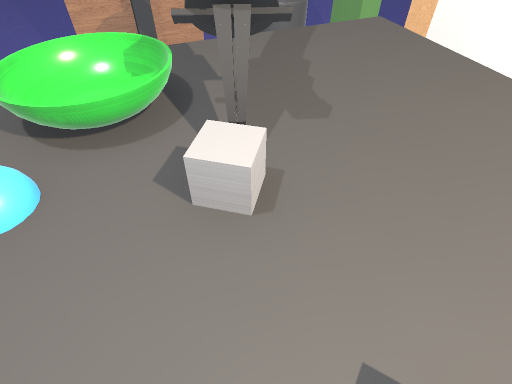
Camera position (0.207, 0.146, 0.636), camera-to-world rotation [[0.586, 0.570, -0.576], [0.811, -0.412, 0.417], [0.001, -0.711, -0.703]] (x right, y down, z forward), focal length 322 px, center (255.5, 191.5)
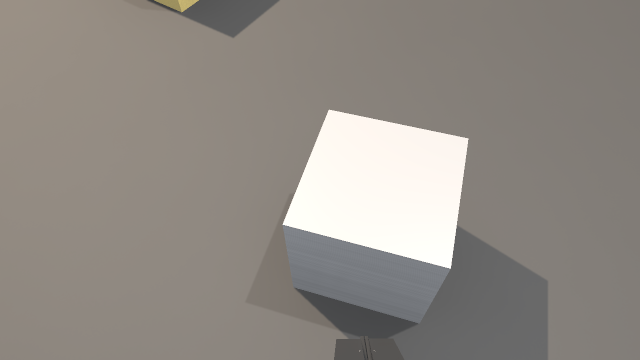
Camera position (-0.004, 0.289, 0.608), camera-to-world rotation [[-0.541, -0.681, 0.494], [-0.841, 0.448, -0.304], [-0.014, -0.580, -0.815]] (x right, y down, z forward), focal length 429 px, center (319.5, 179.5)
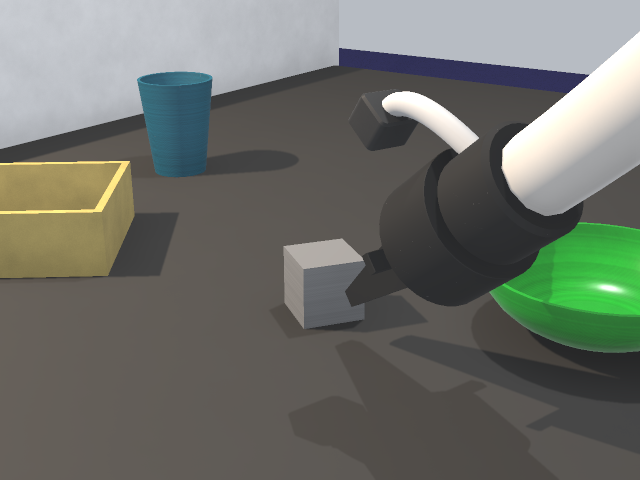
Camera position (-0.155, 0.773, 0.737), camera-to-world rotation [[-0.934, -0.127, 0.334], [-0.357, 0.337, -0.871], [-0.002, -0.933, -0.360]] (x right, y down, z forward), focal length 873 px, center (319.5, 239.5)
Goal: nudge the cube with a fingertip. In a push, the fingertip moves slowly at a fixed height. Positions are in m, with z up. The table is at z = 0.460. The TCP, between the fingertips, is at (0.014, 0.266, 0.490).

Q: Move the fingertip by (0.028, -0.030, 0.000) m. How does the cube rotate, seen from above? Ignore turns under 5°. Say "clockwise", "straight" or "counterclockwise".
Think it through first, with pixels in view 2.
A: The push goes from (363, 354) to (388, 223).
In view 2, it goes mostly up.
The center of mass is at (374, 218). Projected to the push's height, it's at (376, 206).
The push's line passes right of the center of mass.
Pushing up, right of the center of mass, turns it counterclockwise.
Answer: counterclockwise

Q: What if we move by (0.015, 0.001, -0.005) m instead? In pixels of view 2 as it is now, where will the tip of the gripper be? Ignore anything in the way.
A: (329, 316)

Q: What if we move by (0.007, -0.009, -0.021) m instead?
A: (370, 334)
